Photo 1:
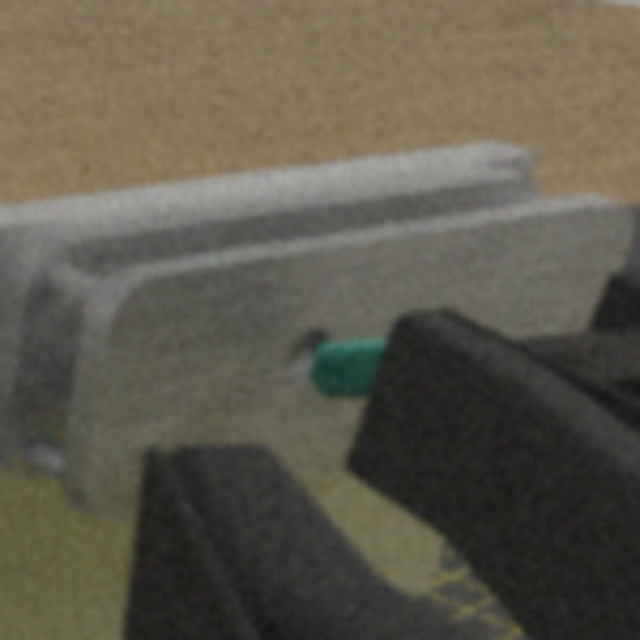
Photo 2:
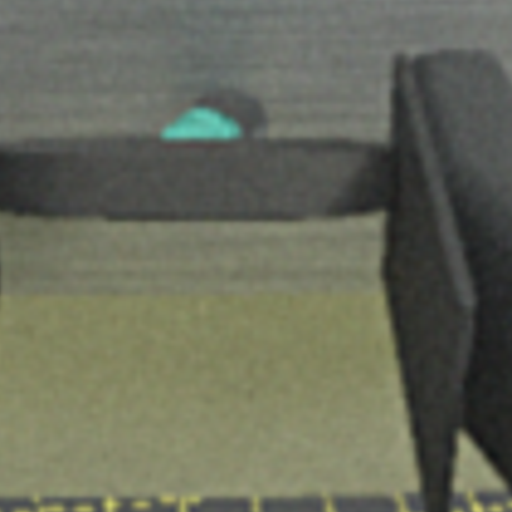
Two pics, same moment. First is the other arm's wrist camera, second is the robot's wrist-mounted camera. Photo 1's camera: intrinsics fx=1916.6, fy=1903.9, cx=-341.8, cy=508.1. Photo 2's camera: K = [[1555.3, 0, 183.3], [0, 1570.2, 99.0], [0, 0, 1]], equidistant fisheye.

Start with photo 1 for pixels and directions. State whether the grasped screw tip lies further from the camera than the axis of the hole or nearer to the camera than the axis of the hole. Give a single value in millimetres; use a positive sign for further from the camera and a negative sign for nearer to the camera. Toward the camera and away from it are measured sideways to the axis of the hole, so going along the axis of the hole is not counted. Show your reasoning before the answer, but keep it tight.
Photo 1: leading end at (327, 370), hole at (309, 356)
Photo 2: leading end at (204, 147), hole at (227, 125)
Let g be the gap along the axis, d the offset away from photo 1's camera, and s the offset downward in photo 1
s ≈ 0.9 mm
In photo 1 it looks 3.2 mm out along the axis: 0.8 g + 0.6 d = 3.2
In photo 2 it looks -2.3 mm across the axis (right is positive): 0.93 d - 0.36 s = -2.3
Solving: g = 5.6 mm, d = -2.1 mm
So: -2.1
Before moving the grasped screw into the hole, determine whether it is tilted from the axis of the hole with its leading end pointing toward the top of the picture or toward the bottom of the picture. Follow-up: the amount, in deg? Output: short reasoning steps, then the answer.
Leading end at (327, 370)
30 mm back along its center line: (513, 364)
If it were straight, that would be at (508, 446)
The difference has a component of 77.6 px toward the top of the picture
At about 7.99 px/mm, that's 77.6 / 7.99 = 9.7 mm
Its rear end leans asin(9.7 / 30) = 19° that way, so its leading end points toward the bottom of the picture
So: 19° down
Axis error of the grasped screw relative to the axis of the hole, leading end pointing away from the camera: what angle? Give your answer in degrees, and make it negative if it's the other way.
9
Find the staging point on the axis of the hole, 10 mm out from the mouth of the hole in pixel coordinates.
(364, 378)
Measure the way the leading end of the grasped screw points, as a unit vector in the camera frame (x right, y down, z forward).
[-0.48, -0.04, 0.88]
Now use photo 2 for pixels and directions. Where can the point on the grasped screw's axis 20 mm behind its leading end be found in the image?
(196, 161)
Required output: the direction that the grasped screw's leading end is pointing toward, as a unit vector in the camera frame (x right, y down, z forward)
[0.05, -0.03, 1.00]
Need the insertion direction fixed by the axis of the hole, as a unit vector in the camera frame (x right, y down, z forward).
[0.03, -0.39, 0.92]
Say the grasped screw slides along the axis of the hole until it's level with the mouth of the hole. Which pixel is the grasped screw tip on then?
(205, 125)
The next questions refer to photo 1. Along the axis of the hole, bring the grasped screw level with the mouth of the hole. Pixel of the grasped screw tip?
(297, 358)
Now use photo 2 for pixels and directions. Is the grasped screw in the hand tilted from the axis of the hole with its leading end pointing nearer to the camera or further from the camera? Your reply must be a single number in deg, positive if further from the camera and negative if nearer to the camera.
21
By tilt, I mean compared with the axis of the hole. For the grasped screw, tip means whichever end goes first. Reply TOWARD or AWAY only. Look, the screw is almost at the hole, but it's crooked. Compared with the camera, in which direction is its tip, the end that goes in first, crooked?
AWAY
